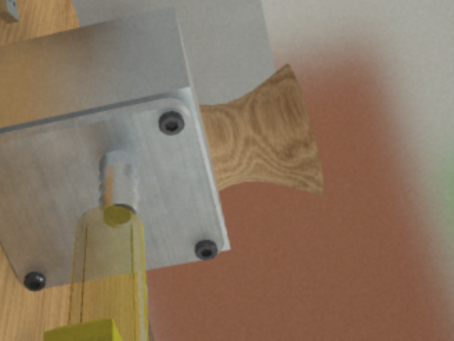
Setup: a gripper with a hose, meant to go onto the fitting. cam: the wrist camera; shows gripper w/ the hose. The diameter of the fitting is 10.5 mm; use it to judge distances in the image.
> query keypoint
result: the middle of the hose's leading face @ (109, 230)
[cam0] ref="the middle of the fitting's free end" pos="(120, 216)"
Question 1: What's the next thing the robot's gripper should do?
Tilt the hose's tail end 3° farther from the camera, pivoting on its leading end. Shift the hose 2.5 mm right and 0.5 mm closer to the camera. Then push it straight on.
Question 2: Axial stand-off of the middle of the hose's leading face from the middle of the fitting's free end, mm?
3.9 mm
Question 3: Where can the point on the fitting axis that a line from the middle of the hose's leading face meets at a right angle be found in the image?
(120, 228)
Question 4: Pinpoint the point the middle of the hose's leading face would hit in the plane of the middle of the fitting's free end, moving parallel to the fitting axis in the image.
(109, 218)
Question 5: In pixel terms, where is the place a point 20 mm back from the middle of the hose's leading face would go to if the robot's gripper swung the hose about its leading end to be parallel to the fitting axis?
(109, 306)
